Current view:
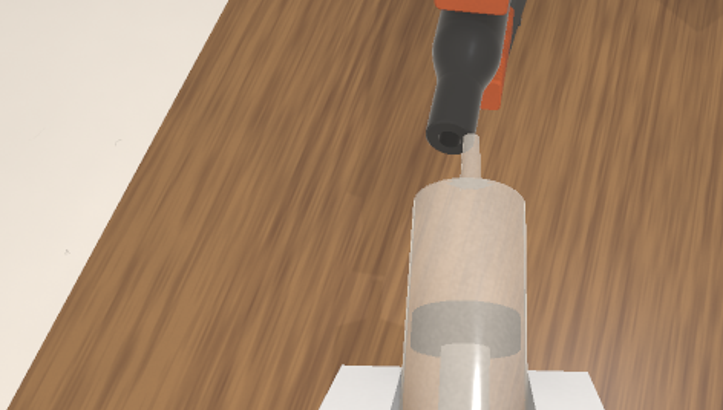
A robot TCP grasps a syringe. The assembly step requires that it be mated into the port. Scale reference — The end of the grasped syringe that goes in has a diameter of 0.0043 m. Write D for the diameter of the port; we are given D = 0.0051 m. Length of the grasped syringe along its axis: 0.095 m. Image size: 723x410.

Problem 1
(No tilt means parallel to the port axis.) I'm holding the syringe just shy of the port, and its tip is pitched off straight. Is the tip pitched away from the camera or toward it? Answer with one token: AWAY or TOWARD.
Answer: TOWARD

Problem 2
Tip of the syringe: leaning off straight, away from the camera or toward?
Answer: Toward

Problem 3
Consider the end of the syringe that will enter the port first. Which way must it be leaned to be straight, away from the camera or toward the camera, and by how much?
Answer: Away from the camera, 4°

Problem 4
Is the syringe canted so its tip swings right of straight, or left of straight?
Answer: Left

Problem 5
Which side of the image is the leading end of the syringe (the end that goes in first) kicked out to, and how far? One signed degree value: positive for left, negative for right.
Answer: 7°

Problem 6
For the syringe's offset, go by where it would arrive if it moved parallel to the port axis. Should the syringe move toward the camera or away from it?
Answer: away

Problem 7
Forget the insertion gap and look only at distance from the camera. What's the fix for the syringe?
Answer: Move it away from the camera.

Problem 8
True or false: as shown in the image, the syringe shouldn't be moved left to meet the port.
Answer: False

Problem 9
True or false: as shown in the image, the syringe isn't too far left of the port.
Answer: True
